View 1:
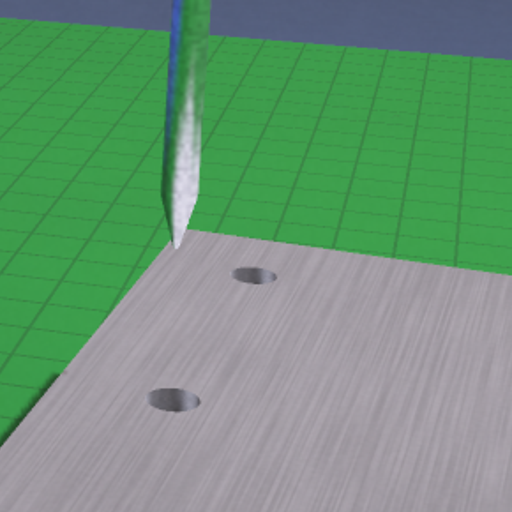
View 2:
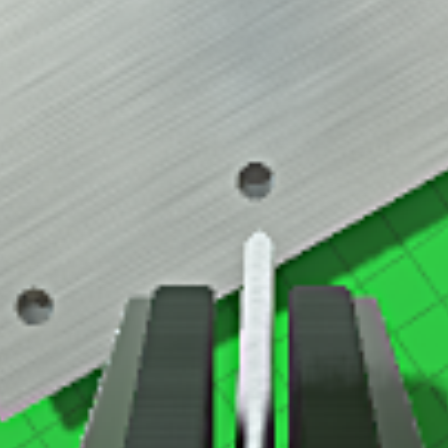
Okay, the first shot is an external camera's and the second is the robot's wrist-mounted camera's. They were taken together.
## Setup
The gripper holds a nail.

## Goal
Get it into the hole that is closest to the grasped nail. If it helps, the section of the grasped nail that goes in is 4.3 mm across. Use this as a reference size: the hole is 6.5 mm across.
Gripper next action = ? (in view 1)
It's lined up and straight, so slide it straight in.
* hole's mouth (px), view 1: x=172, y=399
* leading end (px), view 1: x=175, y=247
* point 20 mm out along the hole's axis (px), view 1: x=182, y=242
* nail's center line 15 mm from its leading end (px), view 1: x=183, y=122
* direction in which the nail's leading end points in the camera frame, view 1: [-0.02, 0.95, 0.30]
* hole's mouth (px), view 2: x=256, y=181
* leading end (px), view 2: x=259, y=231
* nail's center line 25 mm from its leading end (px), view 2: x=257, y=314
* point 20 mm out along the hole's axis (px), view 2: x=255, y=231
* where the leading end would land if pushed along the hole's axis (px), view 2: x=260, y=182
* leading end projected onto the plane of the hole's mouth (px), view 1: x=167, y=400
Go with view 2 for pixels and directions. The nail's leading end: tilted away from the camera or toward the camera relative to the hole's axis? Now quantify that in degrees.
0.0 degrees
